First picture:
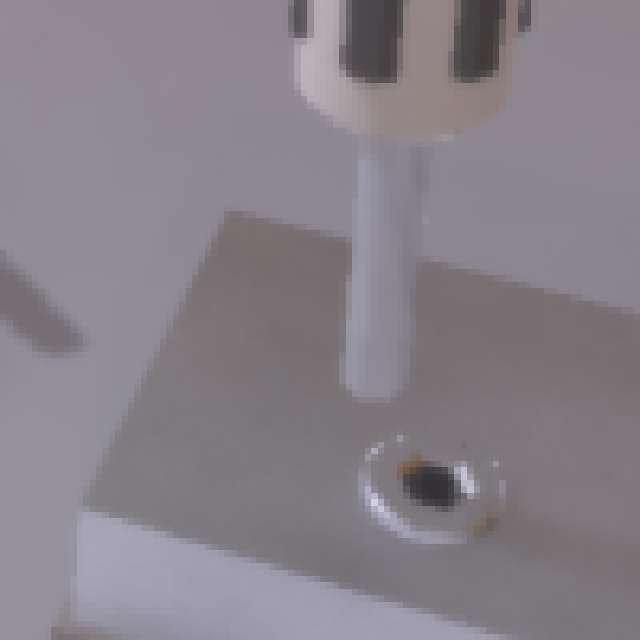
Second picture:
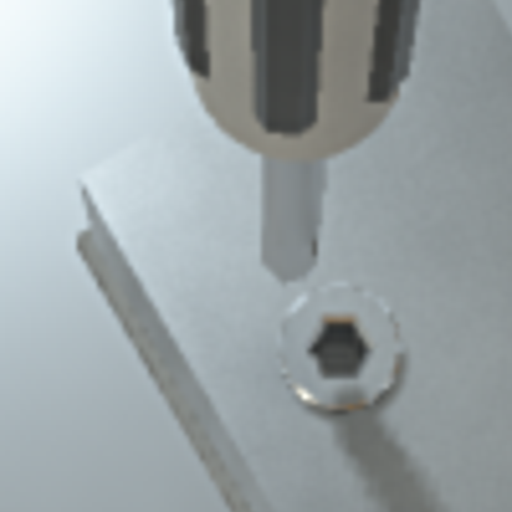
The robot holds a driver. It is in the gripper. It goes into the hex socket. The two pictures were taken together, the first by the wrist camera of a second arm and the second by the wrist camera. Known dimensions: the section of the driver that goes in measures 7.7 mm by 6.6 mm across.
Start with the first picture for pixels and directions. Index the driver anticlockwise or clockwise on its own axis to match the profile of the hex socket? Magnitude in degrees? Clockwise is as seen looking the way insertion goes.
clockwise, 14°
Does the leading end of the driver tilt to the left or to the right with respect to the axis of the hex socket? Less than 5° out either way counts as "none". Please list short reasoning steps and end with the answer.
Leading end at [374, 385]
50 mm back along its center line: [406, 35]
If it were straight, that would be at [430, 46]
The difference has a component of 25.8 px to the left
At about 9.49 px/mm, that's 25.8 / 9.49 = 2.7 mm
Its back end leans asin(2.7 / 50) = 3° that way, so its leading end points to the right
So: none
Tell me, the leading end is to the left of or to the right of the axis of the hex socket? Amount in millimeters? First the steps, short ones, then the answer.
Leading end at [374, 385], hex socket at [434, 480]
Gap along the axis ≈ 16.3 mm
Pushed straight in, it lands at [358, 480]
Its miss has a component of 75.2 px to the left
Scale that way ≈ 8.26 px/mm
Offset = 75.2 / 8.26 = 9.1 mm
So: left, 9.1 mm
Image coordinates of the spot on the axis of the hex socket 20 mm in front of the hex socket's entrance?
[457, 362]
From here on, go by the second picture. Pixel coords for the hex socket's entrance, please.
[340, 346]
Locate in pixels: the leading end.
[290, 257]
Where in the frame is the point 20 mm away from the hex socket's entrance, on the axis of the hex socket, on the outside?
[349, 290]
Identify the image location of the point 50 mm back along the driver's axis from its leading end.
[298, 18]
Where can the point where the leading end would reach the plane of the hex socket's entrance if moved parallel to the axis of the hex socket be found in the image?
[286, 305]
